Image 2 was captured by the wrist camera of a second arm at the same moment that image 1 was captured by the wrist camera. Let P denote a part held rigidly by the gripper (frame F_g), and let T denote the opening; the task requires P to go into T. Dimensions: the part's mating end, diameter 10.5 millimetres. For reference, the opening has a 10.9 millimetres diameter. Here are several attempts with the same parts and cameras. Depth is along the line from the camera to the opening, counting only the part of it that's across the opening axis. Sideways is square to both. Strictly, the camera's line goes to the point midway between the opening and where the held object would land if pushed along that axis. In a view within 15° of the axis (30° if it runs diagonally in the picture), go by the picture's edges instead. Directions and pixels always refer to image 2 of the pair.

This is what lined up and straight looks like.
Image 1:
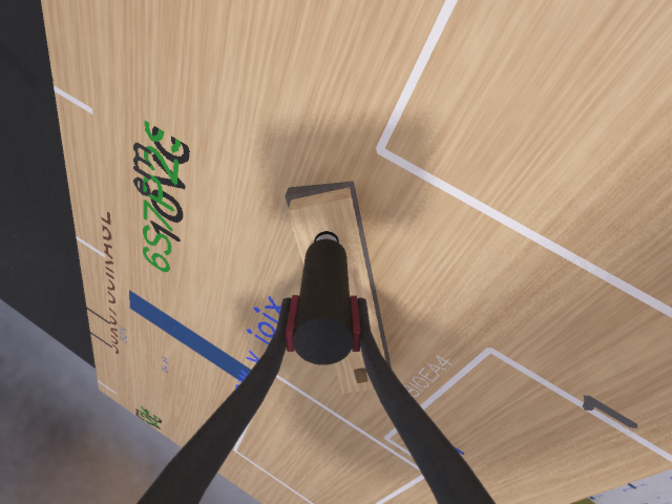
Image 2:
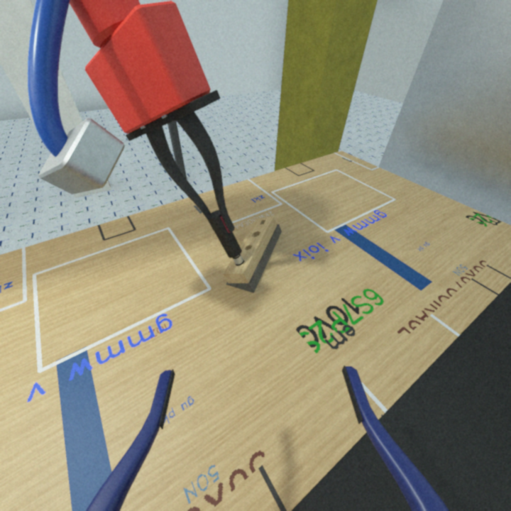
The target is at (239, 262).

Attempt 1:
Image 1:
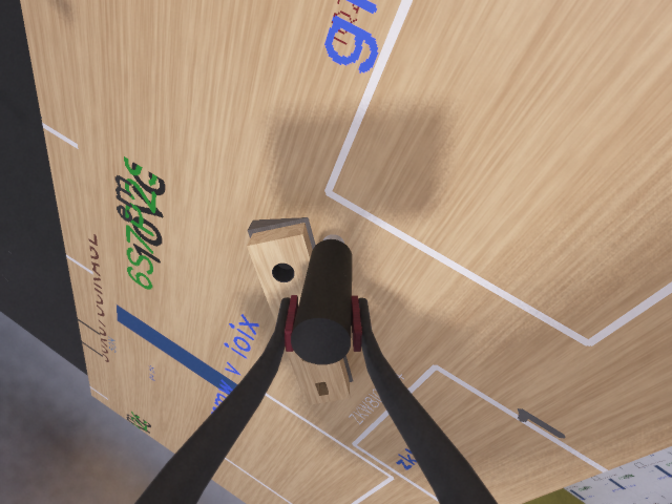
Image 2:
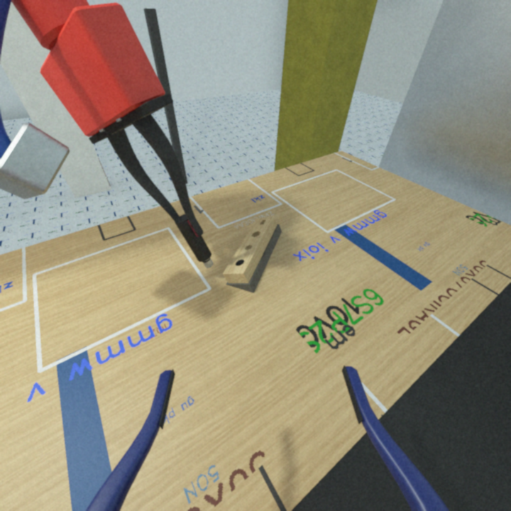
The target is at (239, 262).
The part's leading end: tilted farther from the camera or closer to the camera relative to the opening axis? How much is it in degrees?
farther, 2.9°
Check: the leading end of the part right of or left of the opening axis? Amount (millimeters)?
left, 32.7 mm

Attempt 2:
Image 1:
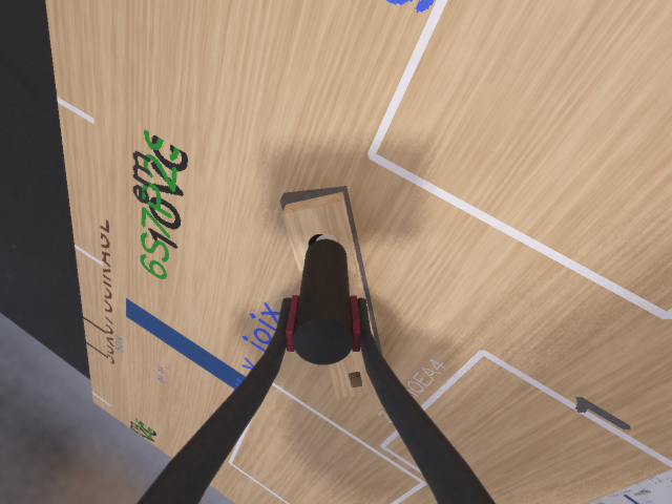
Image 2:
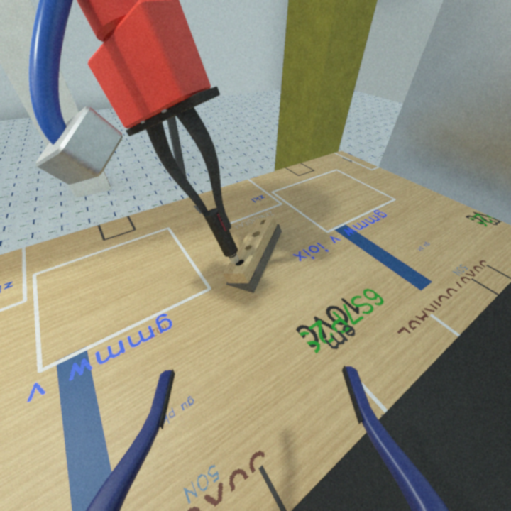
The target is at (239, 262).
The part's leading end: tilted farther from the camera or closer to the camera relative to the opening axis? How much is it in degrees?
closer, 1.2°
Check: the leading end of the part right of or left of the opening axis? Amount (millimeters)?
left, 3.9 mm

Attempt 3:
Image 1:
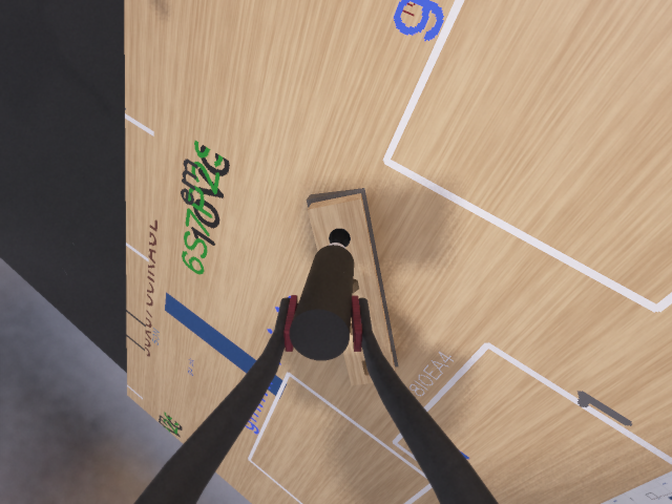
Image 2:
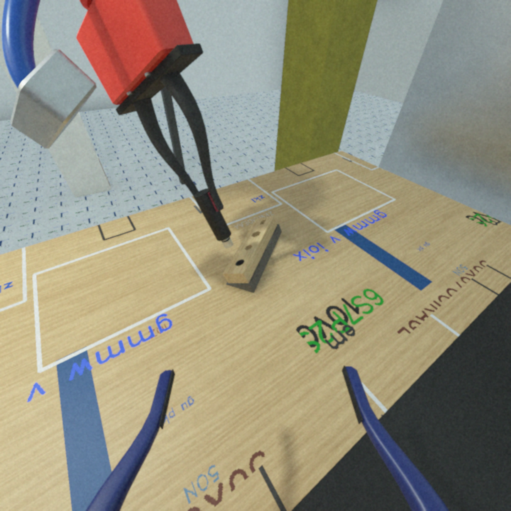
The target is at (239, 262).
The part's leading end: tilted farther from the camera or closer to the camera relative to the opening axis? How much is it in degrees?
closer, 0.1°
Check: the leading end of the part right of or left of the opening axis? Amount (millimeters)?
left, 1.9 mm

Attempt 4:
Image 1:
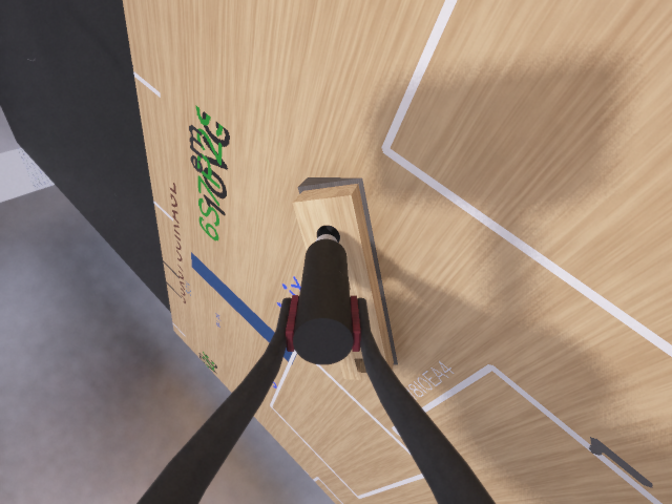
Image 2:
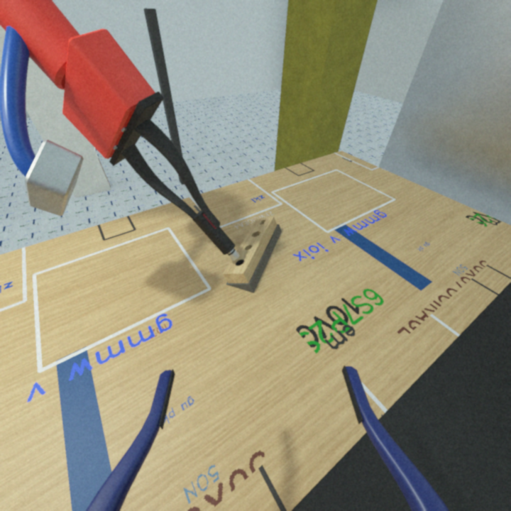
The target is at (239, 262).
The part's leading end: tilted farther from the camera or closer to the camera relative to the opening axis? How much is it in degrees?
closer, 10.0°
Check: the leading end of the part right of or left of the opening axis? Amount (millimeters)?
left, 1.0 mm

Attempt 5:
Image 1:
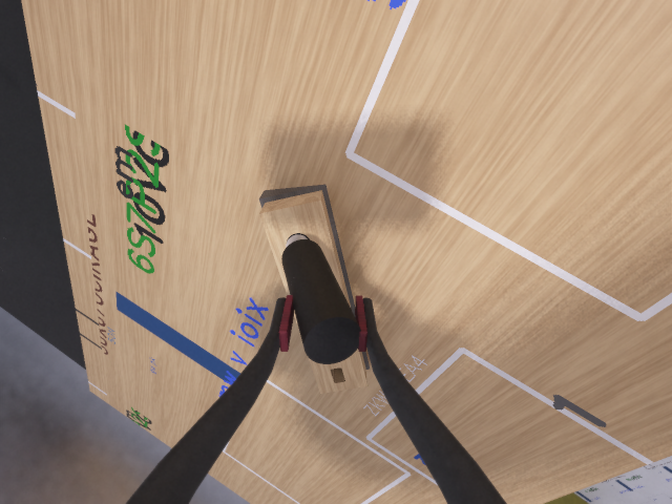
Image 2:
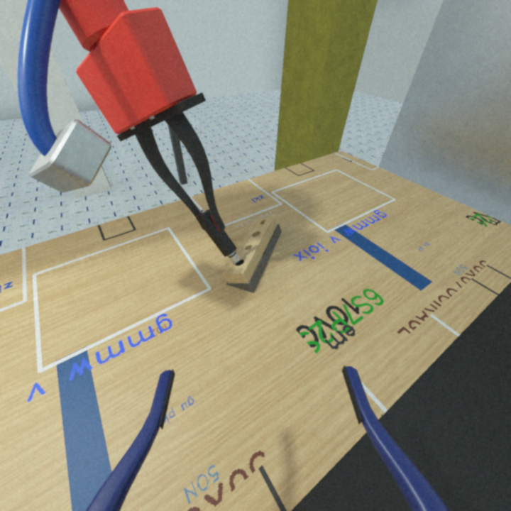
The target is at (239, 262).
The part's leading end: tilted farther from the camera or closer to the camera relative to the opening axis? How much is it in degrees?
closer, 12.0°
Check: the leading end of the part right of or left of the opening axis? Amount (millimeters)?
left, 2.1 mm
